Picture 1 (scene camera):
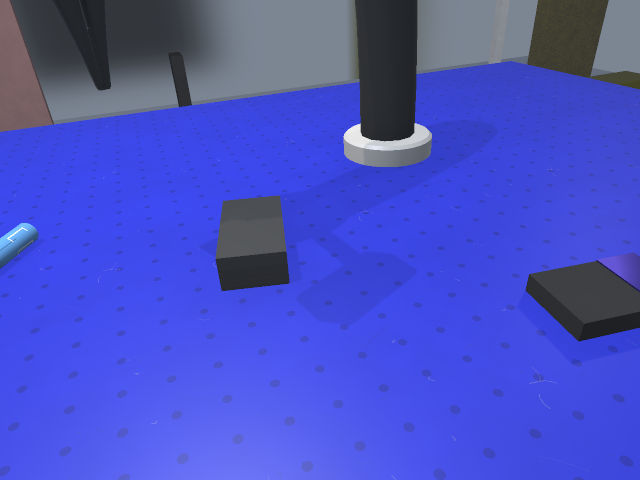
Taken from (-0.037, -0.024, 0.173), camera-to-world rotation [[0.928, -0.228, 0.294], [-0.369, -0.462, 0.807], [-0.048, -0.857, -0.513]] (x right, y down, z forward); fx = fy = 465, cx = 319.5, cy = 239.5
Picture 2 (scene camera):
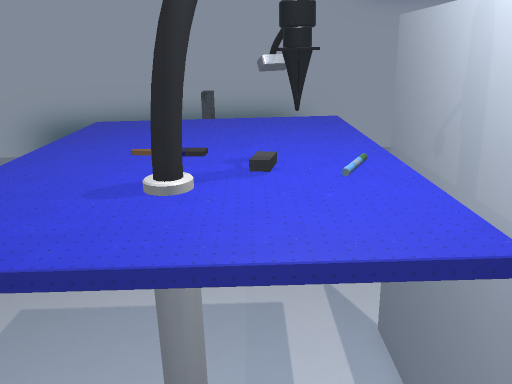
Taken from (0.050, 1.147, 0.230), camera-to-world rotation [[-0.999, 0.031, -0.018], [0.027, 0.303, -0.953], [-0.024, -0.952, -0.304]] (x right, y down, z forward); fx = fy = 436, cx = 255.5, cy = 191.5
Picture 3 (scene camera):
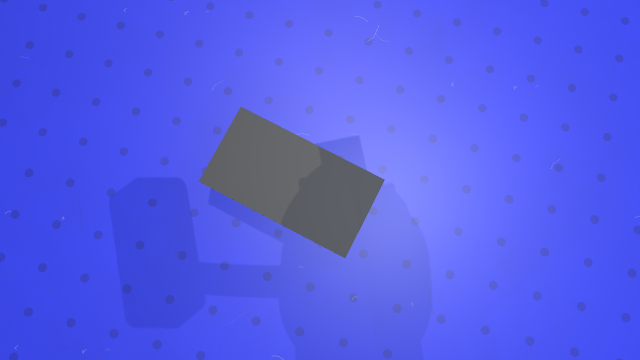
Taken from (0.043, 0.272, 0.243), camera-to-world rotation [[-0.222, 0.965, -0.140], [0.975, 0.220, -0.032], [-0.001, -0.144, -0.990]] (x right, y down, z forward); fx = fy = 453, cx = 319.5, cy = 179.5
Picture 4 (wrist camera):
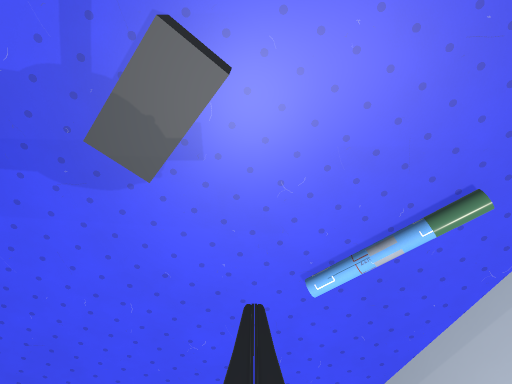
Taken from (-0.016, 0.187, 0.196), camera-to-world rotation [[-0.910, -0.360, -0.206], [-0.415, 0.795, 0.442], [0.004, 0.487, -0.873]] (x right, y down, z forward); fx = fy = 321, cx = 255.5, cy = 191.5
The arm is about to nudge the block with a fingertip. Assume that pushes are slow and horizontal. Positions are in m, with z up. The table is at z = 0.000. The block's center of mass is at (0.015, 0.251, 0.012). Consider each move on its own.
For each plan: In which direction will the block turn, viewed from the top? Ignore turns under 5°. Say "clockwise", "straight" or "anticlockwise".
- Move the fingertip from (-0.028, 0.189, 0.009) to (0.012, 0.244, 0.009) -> straight
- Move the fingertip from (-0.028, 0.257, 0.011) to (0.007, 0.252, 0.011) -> straight
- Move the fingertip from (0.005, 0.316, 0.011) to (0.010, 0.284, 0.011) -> straight
